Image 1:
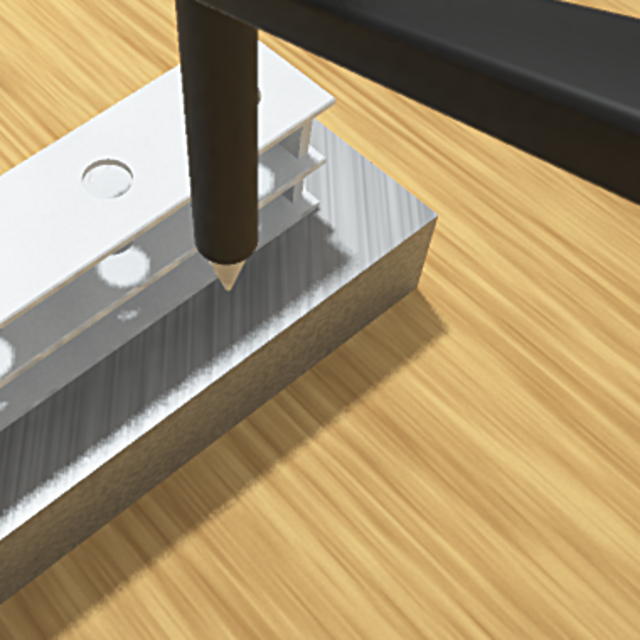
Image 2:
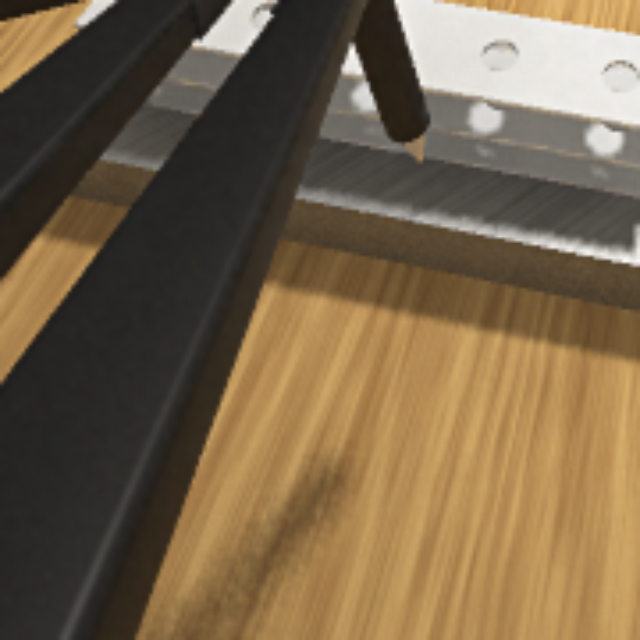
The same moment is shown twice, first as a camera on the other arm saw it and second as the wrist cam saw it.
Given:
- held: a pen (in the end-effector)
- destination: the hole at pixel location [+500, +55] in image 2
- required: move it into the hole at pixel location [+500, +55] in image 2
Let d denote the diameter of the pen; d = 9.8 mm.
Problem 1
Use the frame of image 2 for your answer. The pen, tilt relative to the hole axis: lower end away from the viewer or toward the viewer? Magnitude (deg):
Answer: Toward, 2°

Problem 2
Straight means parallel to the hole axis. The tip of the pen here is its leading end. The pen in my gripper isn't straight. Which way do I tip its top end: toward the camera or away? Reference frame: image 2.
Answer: Toward the camera.

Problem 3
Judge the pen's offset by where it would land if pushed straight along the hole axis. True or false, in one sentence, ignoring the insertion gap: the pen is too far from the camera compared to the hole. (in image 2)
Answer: False, it is not too far from the camera.

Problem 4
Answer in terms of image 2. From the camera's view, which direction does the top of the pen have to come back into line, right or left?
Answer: Right

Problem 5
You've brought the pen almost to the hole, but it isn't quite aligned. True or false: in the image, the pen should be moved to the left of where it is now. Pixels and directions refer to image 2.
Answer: False

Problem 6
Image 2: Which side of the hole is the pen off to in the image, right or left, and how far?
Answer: Left, 23 mm
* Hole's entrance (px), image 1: [107, 178]
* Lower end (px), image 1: [228, 288]
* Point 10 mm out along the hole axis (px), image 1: [105, 146]
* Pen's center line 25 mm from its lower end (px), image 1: [224, 204]
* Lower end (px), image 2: [420, 160]
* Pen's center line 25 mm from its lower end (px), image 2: [399, 97]
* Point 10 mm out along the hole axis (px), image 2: [498, 33]
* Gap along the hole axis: 16 mm
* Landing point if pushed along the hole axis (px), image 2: [427, 195]
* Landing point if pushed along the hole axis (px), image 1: [224, 338]

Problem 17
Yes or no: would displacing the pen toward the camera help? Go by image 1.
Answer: No

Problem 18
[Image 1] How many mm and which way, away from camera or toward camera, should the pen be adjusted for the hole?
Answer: 36 mm away from the camera.
